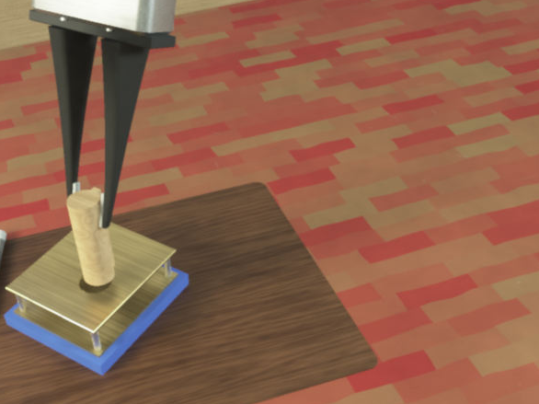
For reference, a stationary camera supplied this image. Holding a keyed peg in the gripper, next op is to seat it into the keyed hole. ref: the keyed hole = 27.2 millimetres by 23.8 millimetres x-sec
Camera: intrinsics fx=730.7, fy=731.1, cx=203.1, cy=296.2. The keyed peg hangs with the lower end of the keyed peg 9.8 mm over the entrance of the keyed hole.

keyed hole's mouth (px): [95, 280]
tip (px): [99, 275]
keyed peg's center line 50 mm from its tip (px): [87, 218]
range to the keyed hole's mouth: 52.8 cm
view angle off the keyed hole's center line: 47°
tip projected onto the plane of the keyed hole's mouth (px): [101, 285]
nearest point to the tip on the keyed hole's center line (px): [93, 270]
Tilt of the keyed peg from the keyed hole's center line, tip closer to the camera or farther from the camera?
closer
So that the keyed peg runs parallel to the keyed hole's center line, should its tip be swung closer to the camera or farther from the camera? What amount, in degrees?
farther, 3°
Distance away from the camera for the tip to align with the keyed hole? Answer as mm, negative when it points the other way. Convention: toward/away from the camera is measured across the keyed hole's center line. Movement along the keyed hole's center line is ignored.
5.7
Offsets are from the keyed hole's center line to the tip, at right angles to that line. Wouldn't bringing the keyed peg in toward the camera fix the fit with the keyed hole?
No
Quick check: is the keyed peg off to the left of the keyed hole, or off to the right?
It's off to the right.
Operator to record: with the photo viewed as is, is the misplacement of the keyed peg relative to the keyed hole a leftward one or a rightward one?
Rightward
